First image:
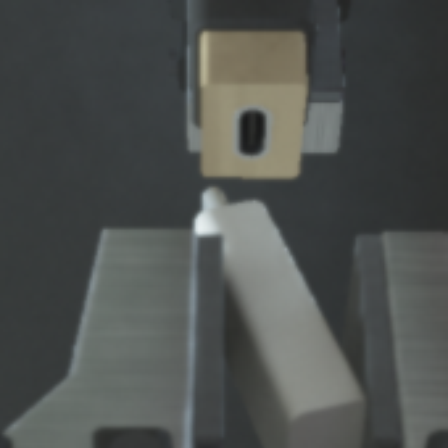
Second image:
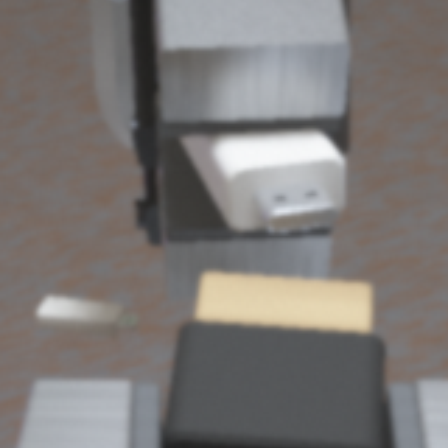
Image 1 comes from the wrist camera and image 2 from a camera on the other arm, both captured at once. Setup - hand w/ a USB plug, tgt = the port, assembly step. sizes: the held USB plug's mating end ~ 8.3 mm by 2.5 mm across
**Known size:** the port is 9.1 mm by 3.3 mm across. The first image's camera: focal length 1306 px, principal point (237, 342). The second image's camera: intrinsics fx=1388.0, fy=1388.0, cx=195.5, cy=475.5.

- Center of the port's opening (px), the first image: (252, 133)
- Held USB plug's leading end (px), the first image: (212, 214)
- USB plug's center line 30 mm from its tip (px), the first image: (294, 386)
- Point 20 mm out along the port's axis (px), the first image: (254, 272)
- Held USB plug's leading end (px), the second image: (303, 218)
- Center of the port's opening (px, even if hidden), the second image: (284, 320)
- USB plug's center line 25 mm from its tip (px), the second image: (249, 139)
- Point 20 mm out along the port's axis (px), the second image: (294, 200)
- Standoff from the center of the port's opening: 11.2 mm
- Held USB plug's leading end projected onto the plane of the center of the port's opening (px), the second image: (297, 288)
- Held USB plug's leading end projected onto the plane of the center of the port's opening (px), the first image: (212, 138)
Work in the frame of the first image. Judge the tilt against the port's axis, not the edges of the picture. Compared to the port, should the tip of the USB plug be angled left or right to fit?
Right.
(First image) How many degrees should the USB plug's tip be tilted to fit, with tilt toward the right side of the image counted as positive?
17°
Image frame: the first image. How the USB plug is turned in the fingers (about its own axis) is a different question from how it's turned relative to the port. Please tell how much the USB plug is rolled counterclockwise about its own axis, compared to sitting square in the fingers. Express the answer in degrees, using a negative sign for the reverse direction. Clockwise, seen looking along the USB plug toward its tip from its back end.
1
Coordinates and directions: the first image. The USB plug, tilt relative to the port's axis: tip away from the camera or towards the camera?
Away
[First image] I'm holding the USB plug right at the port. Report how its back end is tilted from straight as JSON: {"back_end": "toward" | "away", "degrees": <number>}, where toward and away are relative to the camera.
{"back_end": "toward", "degrees": 18}
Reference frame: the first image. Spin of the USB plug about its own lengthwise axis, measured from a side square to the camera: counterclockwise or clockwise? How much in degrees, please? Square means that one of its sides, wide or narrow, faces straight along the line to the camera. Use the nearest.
Clockwise, 19°
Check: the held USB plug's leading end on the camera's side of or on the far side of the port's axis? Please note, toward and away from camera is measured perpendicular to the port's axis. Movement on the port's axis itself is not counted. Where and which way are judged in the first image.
Far side
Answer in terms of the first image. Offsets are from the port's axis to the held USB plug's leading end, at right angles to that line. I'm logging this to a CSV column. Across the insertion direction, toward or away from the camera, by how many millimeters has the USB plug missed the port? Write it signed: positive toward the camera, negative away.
-1.1
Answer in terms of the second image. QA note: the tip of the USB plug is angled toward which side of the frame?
Right
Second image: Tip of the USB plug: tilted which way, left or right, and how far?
17° to the right
